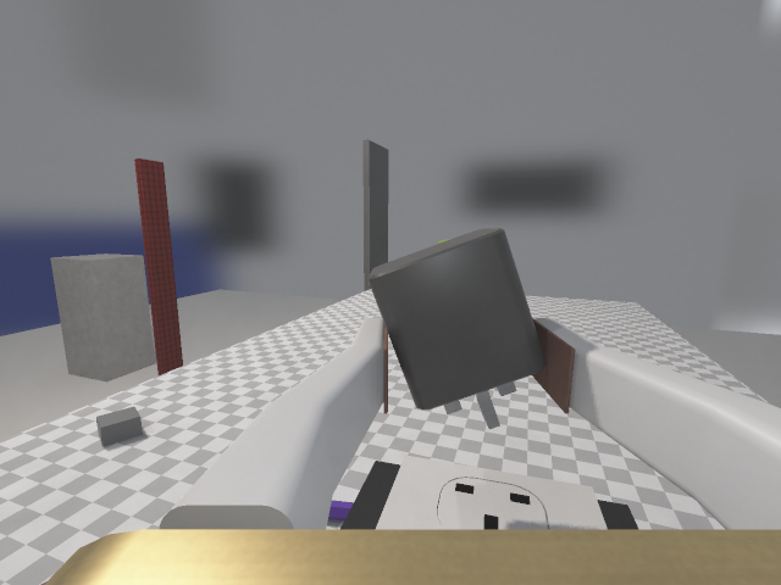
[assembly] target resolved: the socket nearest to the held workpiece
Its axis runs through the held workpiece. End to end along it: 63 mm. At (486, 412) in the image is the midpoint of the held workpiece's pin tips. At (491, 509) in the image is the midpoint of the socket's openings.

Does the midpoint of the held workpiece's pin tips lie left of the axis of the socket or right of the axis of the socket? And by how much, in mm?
Left, 4 mm
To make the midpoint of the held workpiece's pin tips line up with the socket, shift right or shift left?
Right
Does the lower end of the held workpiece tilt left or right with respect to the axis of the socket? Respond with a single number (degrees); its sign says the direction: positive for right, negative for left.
20.0
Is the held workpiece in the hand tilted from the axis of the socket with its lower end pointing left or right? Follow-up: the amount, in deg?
Right, 20.0 deg
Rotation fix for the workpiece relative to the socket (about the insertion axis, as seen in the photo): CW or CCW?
CW
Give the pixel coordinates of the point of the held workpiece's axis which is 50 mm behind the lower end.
(442, 286)
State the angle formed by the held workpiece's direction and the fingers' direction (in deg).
92.5 deg
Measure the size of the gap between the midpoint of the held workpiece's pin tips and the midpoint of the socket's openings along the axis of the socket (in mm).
41 mm
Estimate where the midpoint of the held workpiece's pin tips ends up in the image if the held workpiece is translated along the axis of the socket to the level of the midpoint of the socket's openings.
(481, 510)
